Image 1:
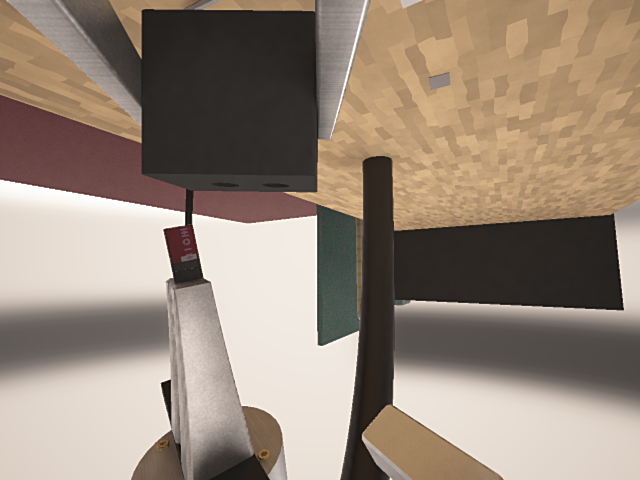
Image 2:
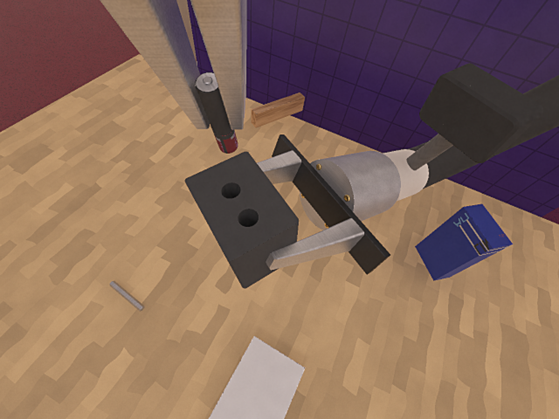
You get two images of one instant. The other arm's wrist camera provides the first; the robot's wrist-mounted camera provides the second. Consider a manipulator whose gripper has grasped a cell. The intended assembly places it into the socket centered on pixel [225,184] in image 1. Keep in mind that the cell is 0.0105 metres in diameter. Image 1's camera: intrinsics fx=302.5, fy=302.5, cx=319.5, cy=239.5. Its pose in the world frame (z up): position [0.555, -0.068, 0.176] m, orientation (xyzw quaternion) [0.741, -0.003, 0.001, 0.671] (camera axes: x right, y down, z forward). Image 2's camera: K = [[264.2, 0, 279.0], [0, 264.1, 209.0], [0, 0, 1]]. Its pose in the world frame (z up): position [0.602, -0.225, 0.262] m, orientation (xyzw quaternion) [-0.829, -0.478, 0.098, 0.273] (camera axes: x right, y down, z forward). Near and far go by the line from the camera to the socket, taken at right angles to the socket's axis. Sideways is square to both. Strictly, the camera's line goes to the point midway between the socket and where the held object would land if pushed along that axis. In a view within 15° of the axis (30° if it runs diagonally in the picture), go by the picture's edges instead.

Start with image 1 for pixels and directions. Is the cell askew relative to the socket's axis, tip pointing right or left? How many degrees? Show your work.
Tip at (178, 226)
20 mm back along its center line: (188, 277)
If it were straight, that would be at (177, 278)
The difference has a component of 10.7 px right
At about 2.84 px/mm, that's 10.7 / 2.84 = 3.8 mm
Its tail end leans asin(3.8 / 20) = 11° that way, so its tip points left
So: 11 degrees left
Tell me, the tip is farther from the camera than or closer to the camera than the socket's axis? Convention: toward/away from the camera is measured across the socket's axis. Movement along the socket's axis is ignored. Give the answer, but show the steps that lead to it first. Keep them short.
Image 1: tip at (178, 226), socket at (225, 184)
Image 2: tip at (228, 145), socket at (230, 190)
Let g be the gap along the axis, d the offset away from image 1's camera, and s the offset to the right in image 1
s ≈ -17.3 mm
In image 1 it looks 16.6 mm out along the axis: 0.99 g + 0.14 d + 0.01 s = 16.6
In image 2 it looks 6.1 mm across the axis (right is positive): -0.99 d - 0.16 s = 6.1
Solving: g = 17.4 mm, d = -3.4 mm
So: closer
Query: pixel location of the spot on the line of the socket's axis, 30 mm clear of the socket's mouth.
(224, 257)
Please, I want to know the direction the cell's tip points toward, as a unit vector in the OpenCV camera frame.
[-0.16, -0.98, -0.11]
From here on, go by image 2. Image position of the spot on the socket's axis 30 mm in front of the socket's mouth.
(219, 154)
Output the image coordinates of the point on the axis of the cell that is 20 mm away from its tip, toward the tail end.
(221, 121)
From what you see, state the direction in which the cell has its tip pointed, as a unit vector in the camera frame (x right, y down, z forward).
[0.00, 0.34, 0.94]
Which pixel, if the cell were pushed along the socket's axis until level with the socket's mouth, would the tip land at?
(234, 166)
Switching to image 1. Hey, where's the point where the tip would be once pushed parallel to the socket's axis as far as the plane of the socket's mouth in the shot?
(178, 180)
